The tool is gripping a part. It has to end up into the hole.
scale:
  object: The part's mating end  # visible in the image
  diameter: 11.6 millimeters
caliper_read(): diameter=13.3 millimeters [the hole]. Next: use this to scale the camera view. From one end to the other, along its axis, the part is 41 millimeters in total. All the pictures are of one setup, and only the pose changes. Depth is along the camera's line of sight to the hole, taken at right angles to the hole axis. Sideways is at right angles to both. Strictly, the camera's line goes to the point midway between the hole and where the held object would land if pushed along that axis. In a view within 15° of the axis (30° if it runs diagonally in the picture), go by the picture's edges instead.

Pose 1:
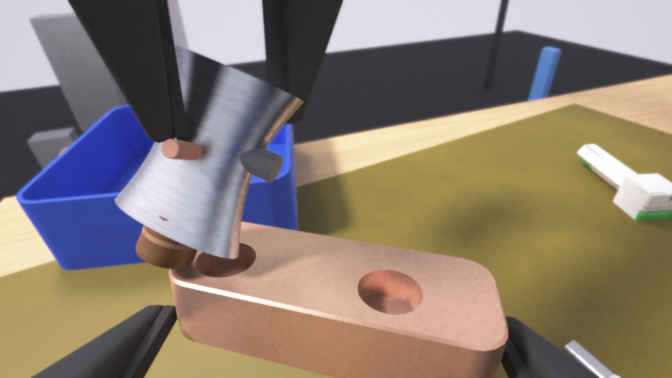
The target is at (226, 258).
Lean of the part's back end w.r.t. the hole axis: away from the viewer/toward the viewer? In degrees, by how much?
away, 7°
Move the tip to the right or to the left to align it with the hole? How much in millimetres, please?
right, 12.2 mm
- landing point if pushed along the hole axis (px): (167, 268)
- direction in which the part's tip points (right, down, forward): [-0.40, 0.91, 0.09]
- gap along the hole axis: 3.4 mm

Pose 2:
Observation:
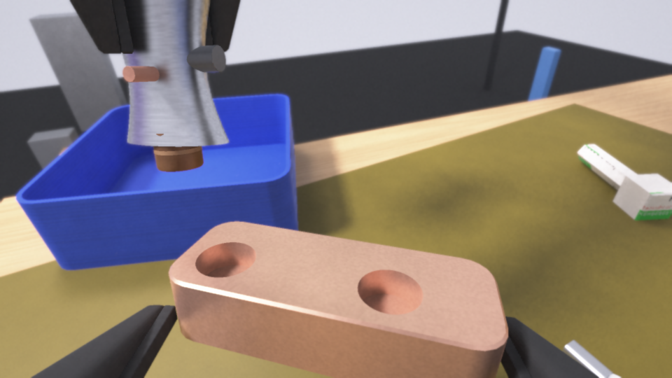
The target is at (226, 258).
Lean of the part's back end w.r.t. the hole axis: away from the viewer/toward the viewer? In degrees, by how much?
away, 7°
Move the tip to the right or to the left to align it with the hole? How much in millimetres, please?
right, 7.2 mm
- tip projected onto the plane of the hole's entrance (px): (188, 211)
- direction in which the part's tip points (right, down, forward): [0.02, 0.95, 0.30]
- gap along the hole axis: 13.5 mm

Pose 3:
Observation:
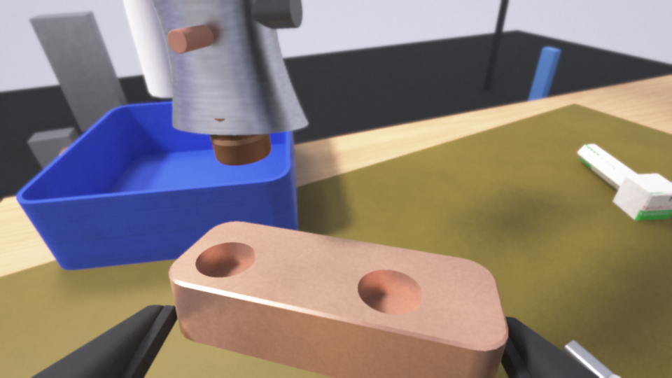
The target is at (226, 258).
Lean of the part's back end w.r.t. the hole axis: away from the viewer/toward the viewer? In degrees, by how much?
toward, 3°
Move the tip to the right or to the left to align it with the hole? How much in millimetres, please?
left, 6.0 mm
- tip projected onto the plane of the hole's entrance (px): (252, 249)
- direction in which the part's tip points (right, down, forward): [0.07, 0.88, 0.47]
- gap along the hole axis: 23.8 mm

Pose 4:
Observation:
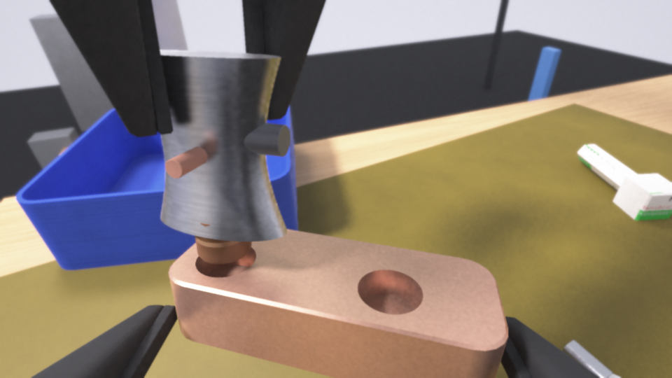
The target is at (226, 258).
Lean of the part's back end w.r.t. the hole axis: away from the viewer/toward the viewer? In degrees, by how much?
0°
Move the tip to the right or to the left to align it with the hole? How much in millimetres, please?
0.0 mm
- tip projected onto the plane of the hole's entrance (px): (226, 258)
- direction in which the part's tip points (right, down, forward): [-0.03, 0.91, 0.40]
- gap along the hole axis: 2.6 mm

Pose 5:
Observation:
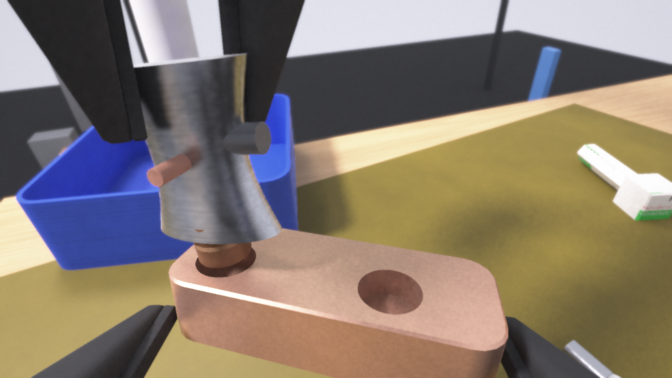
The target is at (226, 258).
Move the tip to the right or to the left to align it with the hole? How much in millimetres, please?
left, 0.1 mm
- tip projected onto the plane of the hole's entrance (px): (226, 258)
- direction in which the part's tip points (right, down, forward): [0.11, 0.91, 0.40]
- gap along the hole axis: 1.5 mm

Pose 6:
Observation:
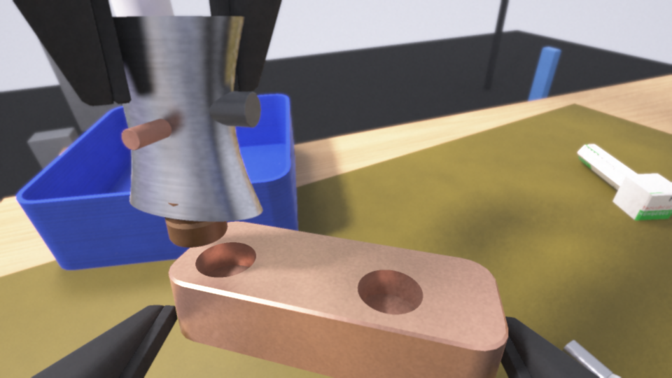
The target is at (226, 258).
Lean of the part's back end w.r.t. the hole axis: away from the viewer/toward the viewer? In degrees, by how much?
away, 1°
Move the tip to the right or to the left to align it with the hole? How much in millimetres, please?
right, 4.8 mm
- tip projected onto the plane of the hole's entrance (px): (204, 264)
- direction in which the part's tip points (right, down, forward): [0.00, 0.92, 0.40]
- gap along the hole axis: 8.2 mm

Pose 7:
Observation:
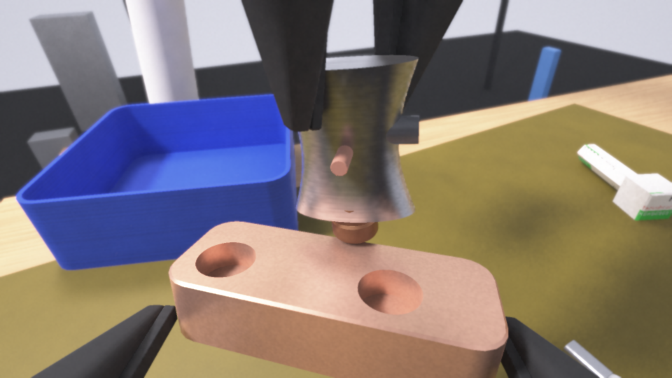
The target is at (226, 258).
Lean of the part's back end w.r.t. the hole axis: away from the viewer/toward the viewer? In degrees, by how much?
toward, 5°
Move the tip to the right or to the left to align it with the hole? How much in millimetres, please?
left, 31.0 mm
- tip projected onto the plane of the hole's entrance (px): (355, 235)
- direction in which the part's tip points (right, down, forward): [0.09, 0.87, 0.49]
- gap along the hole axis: 1.6 mm

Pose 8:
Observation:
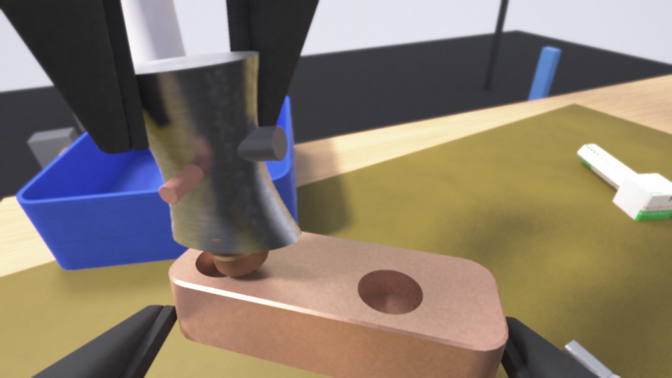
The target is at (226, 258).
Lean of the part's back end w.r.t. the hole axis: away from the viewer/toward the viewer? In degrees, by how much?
toward, 3°
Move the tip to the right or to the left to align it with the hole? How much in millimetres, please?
left, 3.6 mm
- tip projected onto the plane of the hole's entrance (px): (244, 266)
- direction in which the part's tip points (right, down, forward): [0.14, 0.86, 0.49]
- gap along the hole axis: 2.3 mm
